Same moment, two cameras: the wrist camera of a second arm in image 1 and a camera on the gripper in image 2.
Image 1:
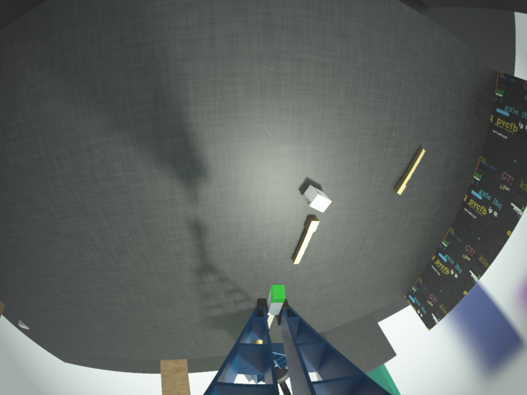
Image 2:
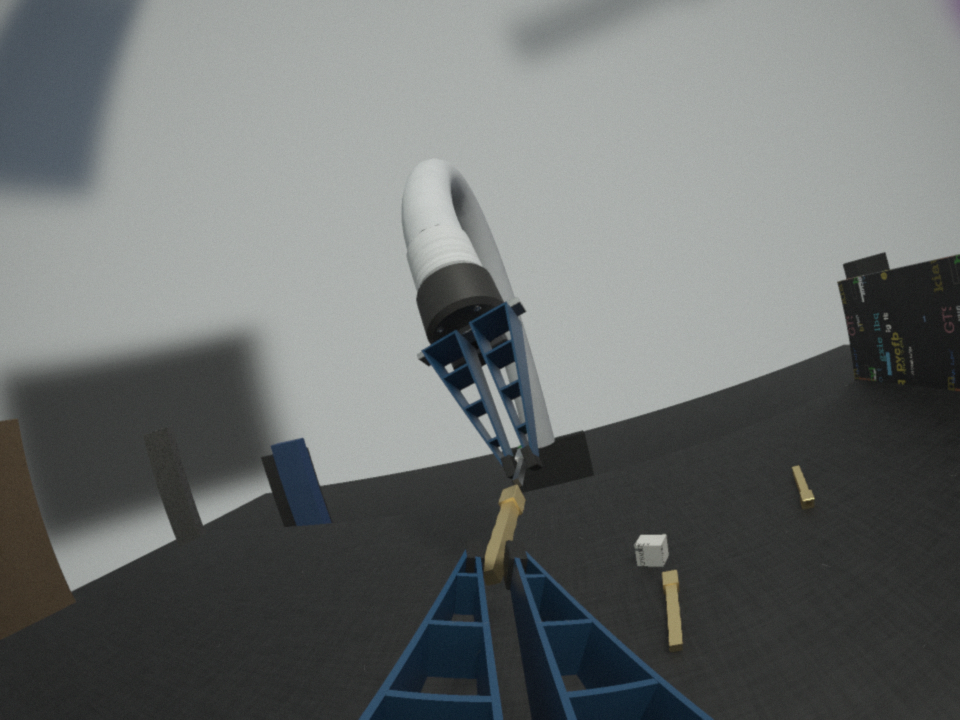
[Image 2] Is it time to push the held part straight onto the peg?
Yes. It's lined up and straight, so push it straight on.

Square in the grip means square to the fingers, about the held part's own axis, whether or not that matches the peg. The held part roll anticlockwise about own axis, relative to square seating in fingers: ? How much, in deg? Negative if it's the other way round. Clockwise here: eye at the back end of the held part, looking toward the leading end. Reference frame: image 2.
32
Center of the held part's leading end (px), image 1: [264, 331]
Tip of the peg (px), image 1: [266, 325]
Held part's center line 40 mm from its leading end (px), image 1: [260, 343]
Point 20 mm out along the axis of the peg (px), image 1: [264, 332]
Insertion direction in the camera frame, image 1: [0.10, -0.82, -0.57]
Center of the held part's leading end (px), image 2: [514, 495]
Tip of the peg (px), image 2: [517, 483]
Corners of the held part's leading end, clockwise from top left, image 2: [502, 489], [517, 483], [525, 500], [511, 505]
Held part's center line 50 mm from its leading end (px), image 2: [500, 542]
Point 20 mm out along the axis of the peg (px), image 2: [513, 497]
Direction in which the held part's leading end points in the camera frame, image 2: [0.21, -0.12, 0.97]
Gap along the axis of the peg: 17 mm
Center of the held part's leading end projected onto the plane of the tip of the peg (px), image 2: [517, 483]
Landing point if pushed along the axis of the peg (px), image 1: [266, 325]

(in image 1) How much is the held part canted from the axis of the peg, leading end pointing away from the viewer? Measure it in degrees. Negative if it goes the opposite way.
0
